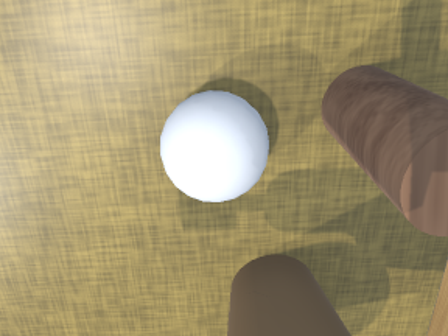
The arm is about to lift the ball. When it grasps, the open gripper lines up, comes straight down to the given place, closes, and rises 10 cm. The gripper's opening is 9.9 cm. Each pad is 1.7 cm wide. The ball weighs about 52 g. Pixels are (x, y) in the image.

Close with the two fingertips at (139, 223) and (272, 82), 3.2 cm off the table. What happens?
It's held firmly, and lifts cleanly.
